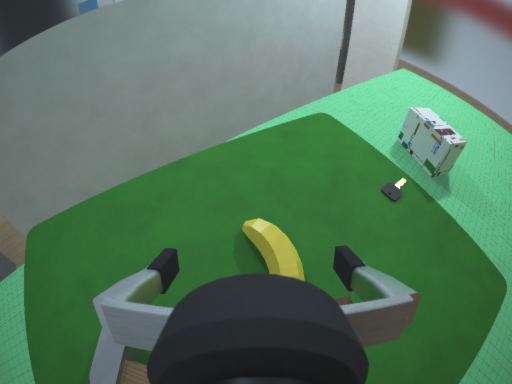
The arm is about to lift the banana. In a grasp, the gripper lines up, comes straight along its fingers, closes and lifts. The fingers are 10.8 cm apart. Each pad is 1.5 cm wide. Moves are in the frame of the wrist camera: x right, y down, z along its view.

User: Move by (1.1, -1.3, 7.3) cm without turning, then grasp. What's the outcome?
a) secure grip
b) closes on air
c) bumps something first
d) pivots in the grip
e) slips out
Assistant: e
